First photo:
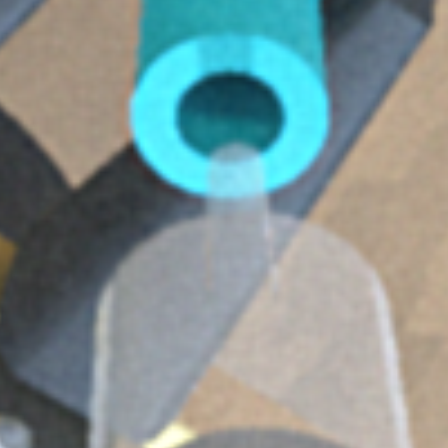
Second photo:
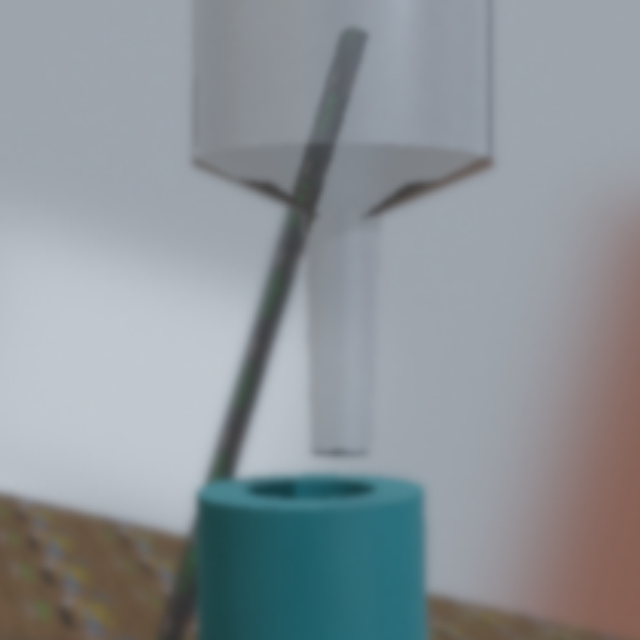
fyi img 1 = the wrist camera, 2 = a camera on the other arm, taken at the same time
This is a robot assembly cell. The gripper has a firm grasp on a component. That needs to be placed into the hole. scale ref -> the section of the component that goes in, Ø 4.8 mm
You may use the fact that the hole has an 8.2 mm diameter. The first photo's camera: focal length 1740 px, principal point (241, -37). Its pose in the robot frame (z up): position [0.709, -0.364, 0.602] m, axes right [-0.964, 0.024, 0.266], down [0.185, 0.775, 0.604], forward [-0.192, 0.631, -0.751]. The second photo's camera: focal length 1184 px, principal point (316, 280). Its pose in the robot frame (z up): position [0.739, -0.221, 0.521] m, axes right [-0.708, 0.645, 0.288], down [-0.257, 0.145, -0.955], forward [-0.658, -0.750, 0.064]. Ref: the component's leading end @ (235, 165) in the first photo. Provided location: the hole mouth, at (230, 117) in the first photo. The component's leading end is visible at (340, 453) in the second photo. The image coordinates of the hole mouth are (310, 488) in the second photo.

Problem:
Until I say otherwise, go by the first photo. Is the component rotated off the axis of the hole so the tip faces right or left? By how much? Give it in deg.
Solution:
left, 1 degree

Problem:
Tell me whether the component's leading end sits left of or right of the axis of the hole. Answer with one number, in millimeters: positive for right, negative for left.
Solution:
0.4

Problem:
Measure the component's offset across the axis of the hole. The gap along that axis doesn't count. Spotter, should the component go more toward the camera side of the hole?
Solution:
Yes

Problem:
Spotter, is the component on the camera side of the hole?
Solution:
No

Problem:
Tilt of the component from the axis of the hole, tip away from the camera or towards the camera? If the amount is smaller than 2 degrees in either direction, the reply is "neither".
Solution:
neither
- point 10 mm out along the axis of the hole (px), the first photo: (230, 201)
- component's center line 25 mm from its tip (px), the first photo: (247, 411)
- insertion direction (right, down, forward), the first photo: [-0.01, -0.49, 0.87]
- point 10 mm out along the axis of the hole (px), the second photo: (308, 328)
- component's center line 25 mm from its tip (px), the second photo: (342, 46)
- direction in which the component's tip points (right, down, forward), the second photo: [-0.01, 1.00, -0.04]
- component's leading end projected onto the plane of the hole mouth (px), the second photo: (341, 492)
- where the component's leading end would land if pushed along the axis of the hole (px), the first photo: (235, 146)

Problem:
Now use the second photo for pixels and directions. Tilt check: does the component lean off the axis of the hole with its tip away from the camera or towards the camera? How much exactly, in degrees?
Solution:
towards, 1 degree
